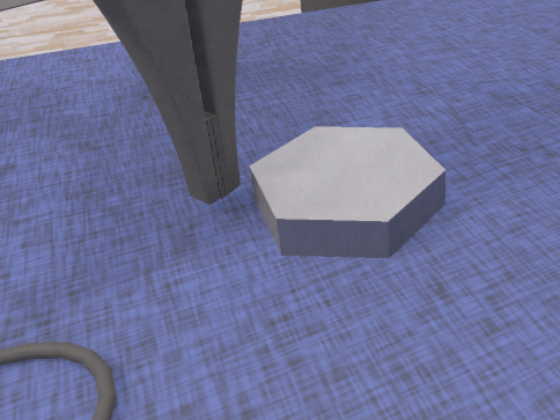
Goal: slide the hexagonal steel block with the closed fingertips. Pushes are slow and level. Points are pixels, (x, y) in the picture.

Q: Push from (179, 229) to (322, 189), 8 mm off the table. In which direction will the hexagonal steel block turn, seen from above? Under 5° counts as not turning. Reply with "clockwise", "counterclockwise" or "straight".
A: straight
